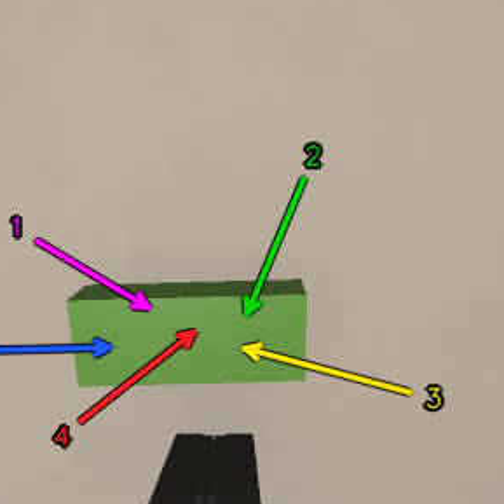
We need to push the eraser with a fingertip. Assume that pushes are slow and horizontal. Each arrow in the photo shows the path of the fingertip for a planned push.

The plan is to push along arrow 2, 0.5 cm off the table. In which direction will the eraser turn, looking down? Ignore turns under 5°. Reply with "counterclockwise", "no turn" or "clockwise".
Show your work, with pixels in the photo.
The push goes from (303, 178) to (247, 313).
In the photo, it goes mostly down.
The center of mass is at (193, 331).
The push's line passes right of the center of mass.
Pushing down, right of the center of mass, turns it clockwise.
Answer: clockwise
